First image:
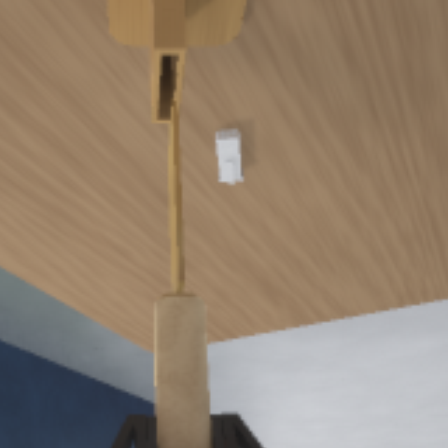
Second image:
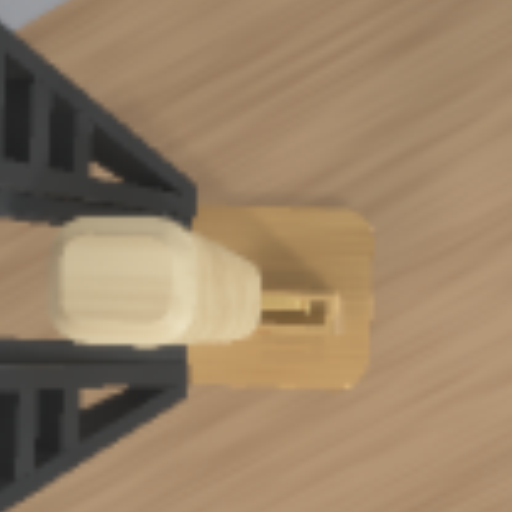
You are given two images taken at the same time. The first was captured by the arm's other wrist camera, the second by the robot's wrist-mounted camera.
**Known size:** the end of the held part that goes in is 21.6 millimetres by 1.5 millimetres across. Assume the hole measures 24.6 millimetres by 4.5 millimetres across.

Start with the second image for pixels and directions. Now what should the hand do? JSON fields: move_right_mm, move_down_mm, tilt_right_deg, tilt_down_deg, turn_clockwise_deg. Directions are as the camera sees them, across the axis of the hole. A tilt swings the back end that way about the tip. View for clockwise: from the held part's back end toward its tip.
{"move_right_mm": 0.4, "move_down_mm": 0.9, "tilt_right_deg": 0, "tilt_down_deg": 0, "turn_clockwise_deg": 0}
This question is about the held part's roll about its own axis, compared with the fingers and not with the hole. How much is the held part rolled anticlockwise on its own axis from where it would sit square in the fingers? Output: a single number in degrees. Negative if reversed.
0
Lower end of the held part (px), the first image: [172, 116]
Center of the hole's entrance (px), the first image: [167, 89]
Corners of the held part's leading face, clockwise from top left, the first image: [172, 98], [175, 98], [171, 133], [169, 133]
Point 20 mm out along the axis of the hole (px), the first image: [169, 150]
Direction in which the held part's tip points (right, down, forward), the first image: [-0.01, -0.94, 0.34]
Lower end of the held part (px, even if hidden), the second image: [256, 306]
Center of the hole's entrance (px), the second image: [264, 311]
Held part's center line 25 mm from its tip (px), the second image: [239, 302]
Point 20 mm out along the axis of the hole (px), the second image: [252, 309]
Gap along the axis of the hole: 9 mm
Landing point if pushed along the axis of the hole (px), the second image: [261, 307]
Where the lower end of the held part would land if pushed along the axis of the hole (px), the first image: [171, 88]
